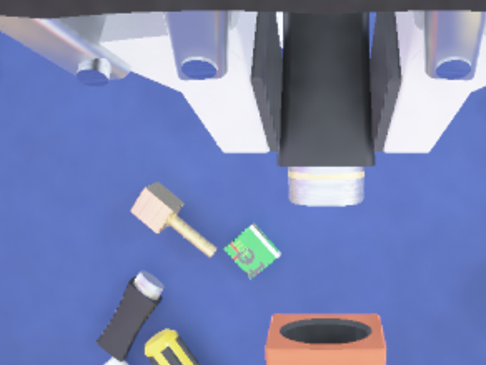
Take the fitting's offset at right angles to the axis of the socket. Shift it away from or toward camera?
Toward

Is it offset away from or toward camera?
Away
